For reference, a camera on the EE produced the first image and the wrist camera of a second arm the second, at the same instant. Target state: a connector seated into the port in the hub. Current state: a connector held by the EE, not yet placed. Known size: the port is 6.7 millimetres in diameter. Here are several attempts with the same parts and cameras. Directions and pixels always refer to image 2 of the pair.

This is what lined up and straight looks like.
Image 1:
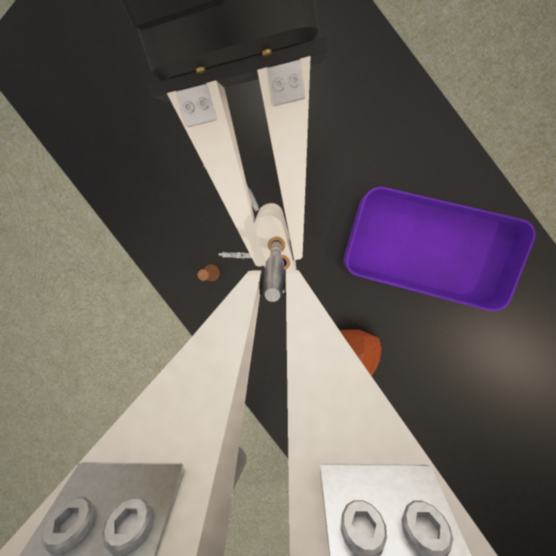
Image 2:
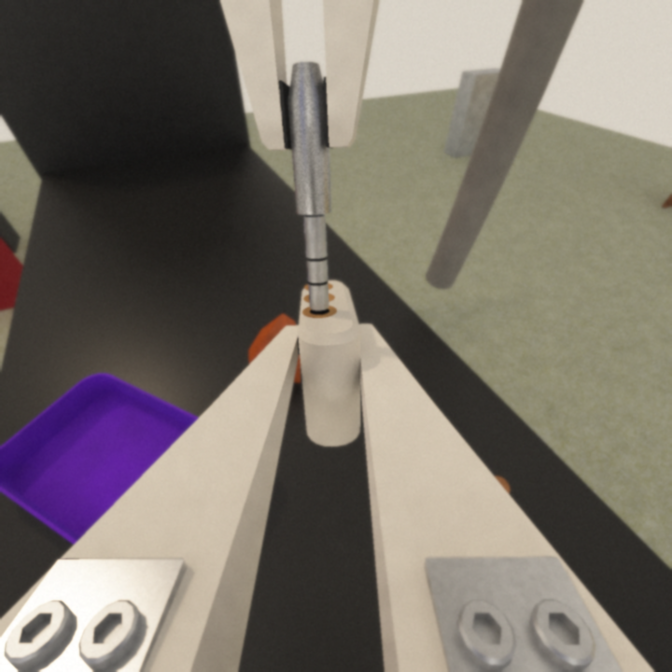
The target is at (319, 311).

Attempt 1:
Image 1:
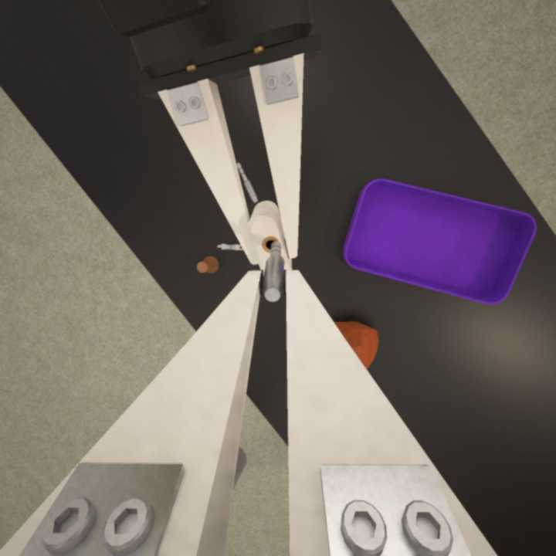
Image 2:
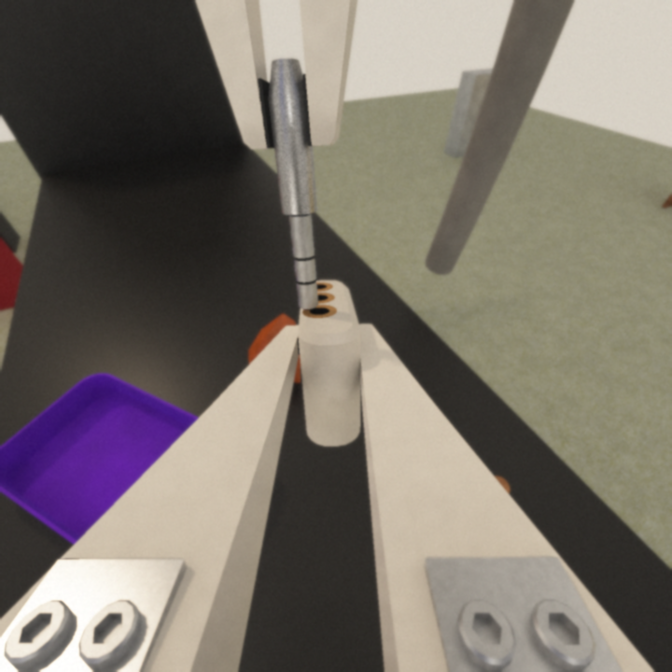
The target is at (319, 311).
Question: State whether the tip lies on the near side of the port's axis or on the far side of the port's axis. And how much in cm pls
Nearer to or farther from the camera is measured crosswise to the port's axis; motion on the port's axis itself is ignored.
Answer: Far side, 0.10 cm
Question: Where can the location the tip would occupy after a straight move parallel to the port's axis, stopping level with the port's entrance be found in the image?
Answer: (309, 310)
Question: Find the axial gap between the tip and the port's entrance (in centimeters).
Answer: 0.11 cm

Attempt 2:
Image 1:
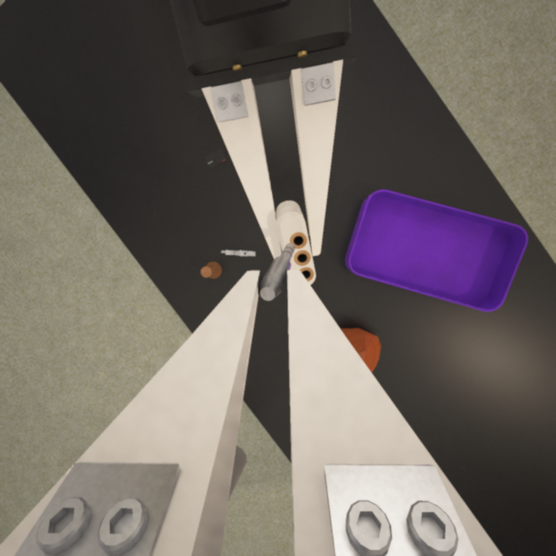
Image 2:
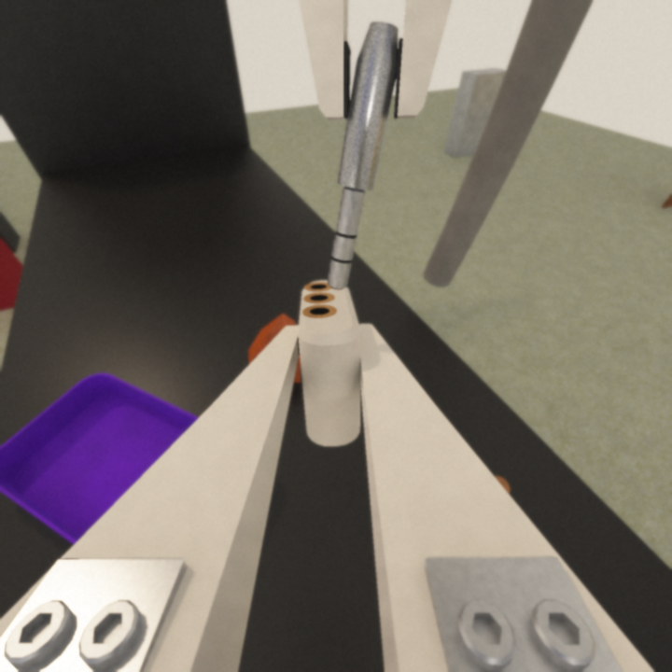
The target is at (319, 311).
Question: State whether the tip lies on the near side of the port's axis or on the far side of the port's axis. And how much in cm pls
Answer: Far side, 0.06 cm
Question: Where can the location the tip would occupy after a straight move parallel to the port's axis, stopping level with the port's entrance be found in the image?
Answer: (337, 309)
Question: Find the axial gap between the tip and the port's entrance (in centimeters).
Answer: 0.78 cm

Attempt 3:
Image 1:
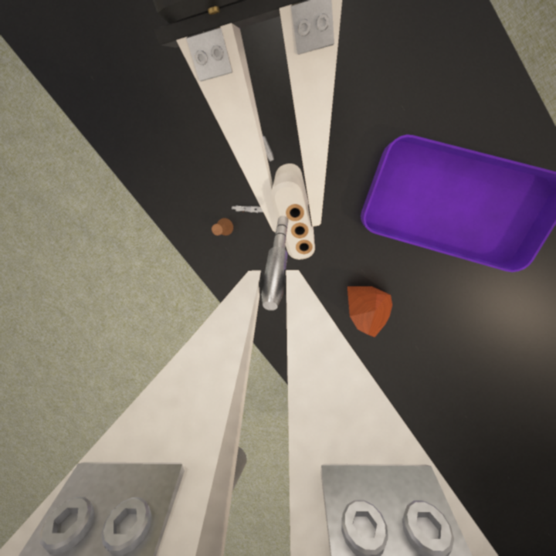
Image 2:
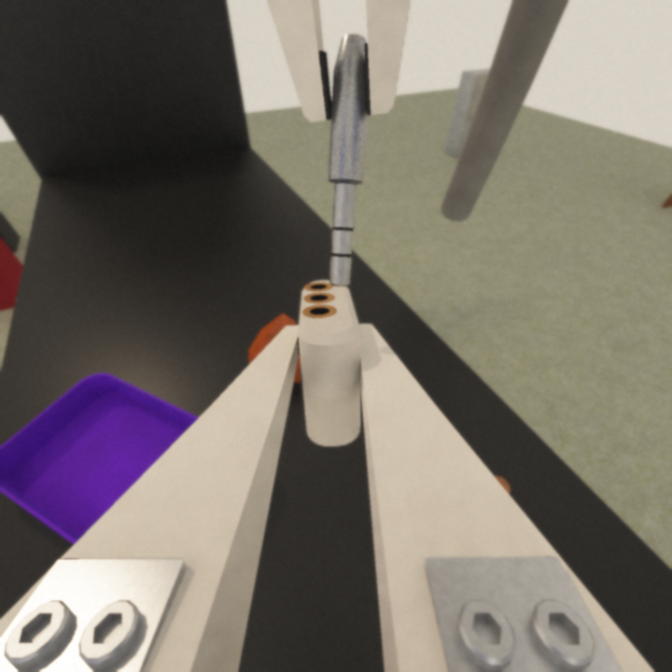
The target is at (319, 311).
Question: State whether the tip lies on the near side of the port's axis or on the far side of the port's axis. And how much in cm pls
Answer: Near side, 0.14 cm
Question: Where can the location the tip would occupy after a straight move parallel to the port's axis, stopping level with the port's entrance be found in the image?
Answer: (340, 312)
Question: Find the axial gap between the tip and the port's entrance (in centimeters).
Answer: 0.89 cm

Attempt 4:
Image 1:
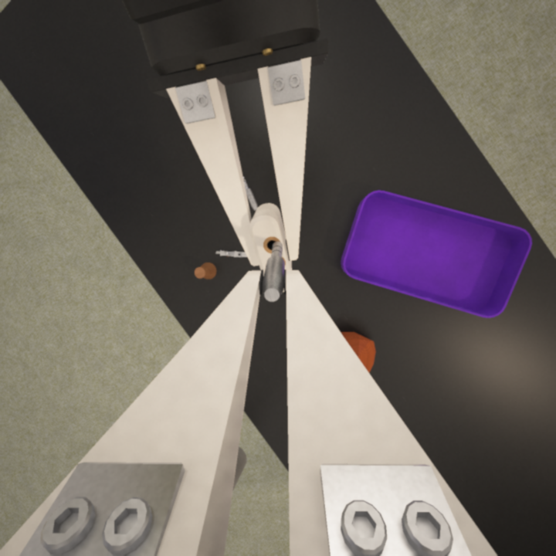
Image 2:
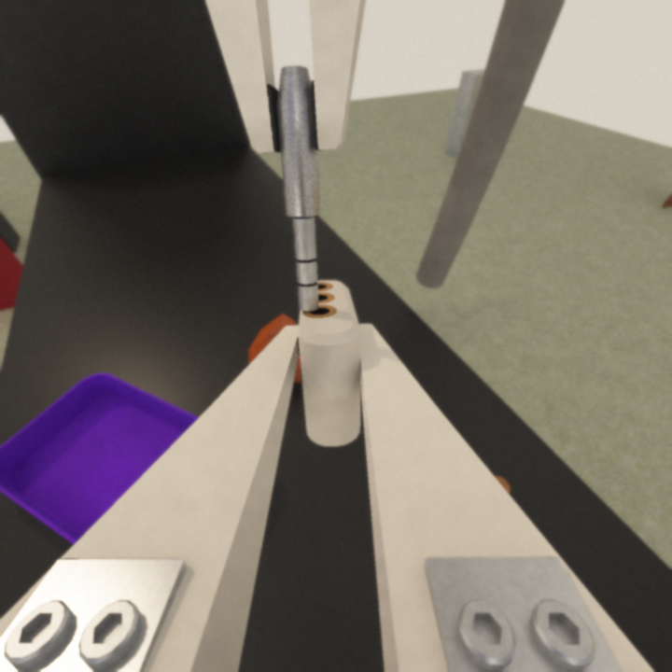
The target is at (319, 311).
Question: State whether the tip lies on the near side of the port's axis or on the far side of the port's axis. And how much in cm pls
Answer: Far side, 0.12 cm
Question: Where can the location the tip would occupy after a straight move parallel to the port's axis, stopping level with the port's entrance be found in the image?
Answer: (309, 310)
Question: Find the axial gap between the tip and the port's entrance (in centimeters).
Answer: 0.02 cm

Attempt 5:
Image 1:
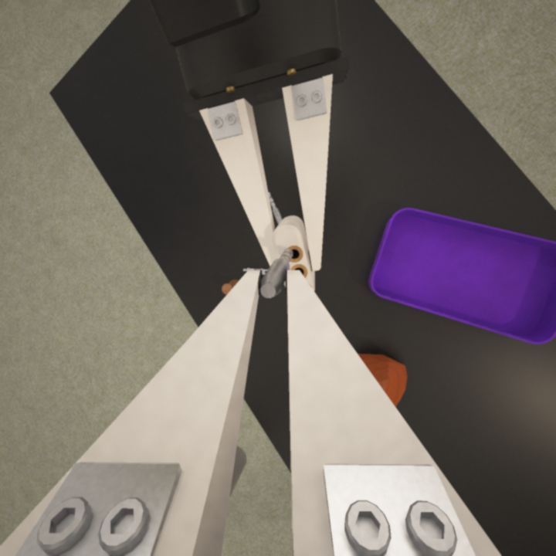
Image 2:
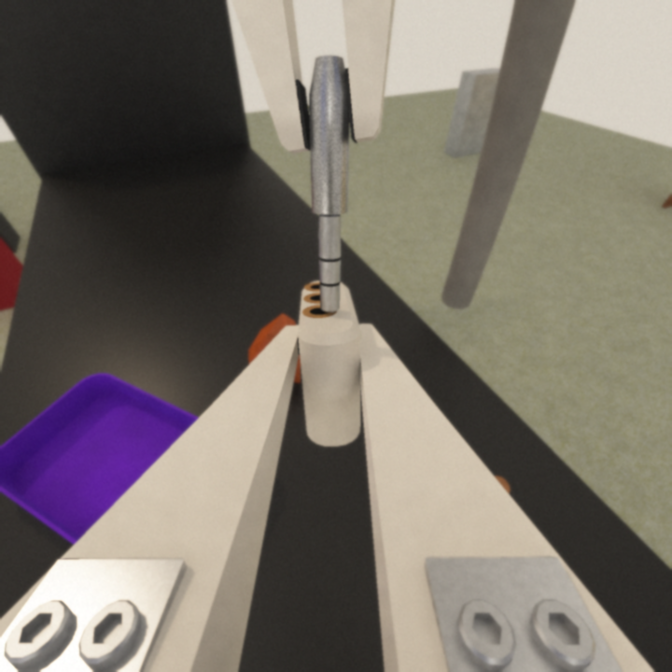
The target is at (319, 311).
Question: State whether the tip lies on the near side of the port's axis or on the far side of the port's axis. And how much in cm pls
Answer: Near side, 0.19 cm
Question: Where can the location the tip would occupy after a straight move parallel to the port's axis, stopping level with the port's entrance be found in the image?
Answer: (330, 312)
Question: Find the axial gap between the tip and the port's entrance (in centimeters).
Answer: 0.10 cm
